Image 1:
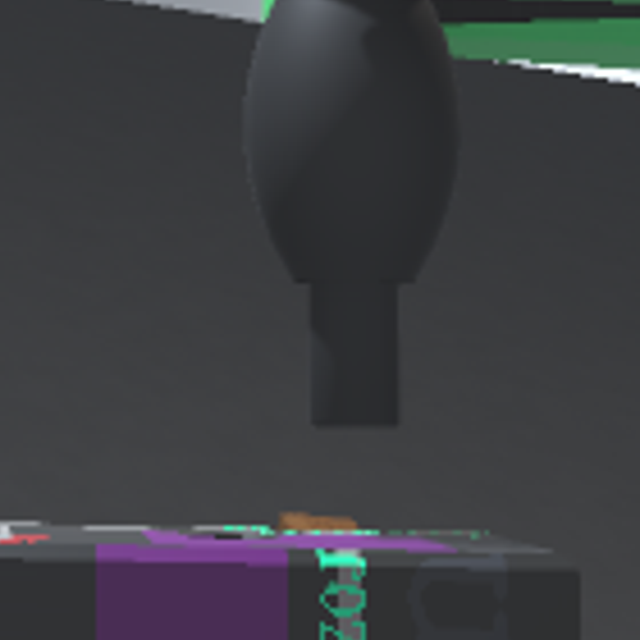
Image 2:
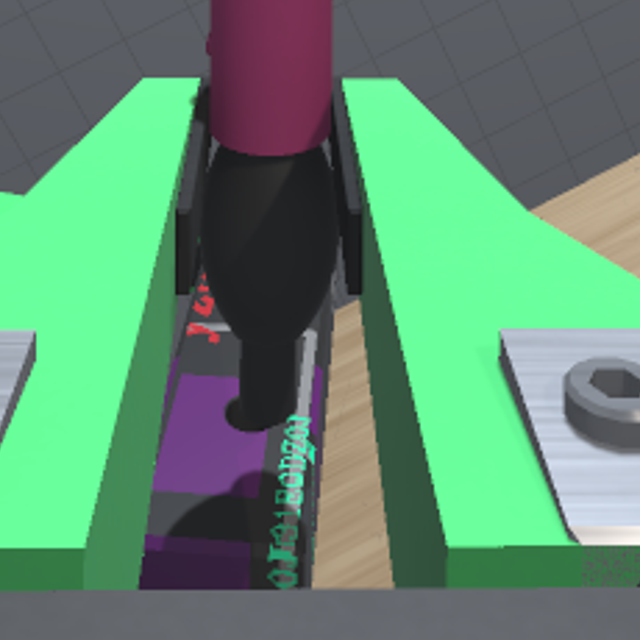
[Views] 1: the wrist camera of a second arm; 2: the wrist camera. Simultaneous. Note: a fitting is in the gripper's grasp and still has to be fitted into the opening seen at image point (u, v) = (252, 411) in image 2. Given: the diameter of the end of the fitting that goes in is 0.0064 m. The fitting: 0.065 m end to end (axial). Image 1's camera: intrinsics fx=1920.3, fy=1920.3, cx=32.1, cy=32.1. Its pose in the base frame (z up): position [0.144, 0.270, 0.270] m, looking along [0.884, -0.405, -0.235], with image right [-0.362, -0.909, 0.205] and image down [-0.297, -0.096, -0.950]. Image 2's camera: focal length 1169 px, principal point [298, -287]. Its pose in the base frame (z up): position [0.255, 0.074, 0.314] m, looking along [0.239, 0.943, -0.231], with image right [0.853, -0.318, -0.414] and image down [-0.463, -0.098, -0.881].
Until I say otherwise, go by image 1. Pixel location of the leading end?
[354, 427]
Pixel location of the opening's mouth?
[230, 535]
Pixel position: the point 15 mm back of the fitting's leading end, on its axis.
[352, 215]
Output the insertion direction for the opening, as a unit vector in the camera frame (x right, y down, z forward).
[-0.02, 0.98, -0.18]
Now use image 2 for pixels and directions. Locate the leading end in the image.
[267, 407]
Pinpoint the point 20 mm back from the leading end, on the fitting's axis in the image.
[269, 239]
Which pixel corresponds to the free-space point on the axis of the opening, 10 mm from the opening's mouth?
[253, 334]
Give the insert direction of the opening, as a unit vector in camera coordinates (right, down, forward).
[-0.01, 0.99, 0.10]
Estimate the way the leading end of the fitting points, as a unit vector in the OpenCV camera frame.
[-0.01, 0.99, 0.10]
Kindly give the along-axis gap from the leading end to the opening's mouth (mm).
7
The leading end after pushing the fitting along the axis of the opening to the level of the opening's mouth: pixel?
[267, 469]
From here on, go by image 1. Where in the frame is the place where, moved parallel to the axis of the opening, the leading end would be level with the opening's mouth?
[355, 534]
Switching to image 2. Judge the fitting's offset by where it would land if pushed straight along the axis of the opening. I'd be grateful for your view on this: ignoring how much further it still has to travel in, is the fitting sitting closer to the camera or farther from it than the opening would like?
closer
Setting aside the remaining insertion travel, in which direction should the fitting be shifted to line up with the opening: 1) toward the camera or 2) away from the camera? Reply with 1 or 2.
2
